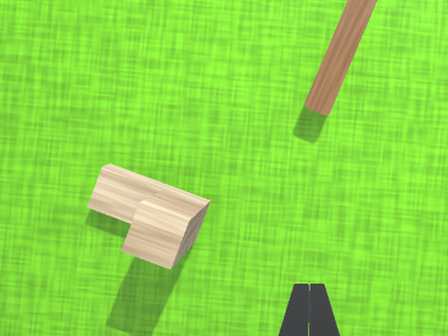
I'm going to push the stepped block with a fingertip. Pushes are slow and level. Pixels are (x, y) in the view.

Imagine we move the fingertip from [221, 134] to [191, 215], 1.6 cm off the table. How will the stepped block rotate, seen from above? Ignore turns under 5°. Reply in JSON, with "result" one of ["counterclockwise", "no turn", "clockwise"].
{"result": "clockwise"}

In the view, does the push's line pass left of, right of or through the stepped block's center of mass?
Right of it

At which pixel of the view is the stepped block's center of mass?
[159, 216]

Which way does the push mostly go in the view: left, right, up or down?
down
